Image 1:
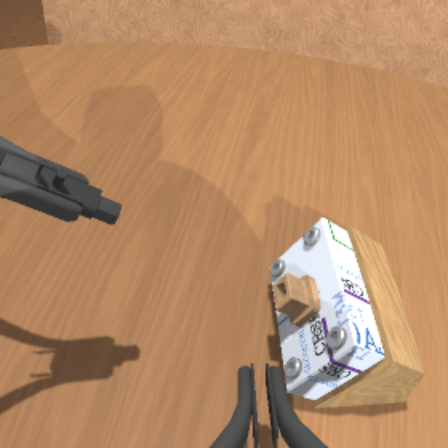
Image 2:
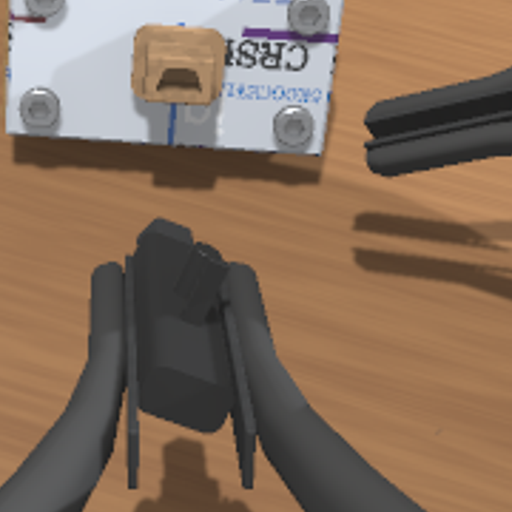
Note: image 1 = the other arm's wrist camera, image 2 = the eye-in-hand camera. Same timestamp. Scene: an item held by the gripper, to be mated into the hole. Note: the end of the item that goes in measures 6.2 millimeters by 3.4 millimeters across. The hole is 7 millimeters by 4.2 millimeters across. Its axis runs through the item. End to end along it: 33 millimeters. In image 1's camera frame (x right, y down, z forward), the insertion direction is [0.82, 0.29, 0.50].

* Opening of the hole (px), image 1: (281, 291)
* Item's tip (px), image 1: (118, 213)
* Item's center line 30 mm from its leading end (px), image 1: (11, 170)
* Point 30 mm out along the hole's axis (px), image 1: (195, 254)
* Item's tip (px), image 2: (168, 234)
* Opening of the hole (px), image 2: (179, 81)
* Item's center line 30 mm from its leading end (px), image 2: (183, 382)
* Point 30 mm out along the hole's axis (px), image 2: (188, 156)
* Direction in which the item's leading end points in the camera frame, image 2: [0.00, -0.37, 0.93]
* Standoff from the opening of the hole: 53.6 mm
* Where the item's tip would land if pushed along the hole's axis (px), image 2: (159, 78)
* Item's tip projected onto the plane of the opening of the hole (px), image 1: (280, 283)
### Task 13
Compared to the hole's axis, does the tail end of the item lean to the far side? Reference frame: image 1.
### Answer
No
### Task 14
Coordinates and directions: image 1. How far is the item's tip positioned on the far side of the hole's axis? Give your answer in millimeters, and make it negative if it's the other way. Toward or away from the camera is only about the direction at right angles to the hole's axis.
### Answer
2.3
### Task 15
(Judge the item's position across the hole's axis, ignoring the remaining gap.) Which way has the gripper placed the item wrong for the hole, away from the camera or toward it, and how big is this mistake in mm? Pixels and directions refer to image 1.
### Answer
Away from the camera, 2.3 mm.
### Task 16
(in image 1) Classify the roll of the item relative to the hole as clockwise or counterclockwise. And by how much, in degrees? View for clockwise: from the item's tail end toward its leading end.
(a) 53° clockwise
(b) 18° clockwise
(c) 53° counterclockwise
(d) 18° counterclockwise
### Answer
b
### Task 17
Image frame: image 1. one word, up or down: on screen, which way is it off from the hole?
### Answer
up
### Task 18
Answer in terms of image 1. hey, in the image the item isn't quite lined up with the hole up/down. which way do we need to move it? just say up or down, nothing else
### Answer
down
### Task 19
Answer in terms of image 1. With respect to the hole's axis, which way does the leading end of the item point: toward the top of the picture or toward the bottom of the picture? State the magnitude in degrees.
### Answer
0°
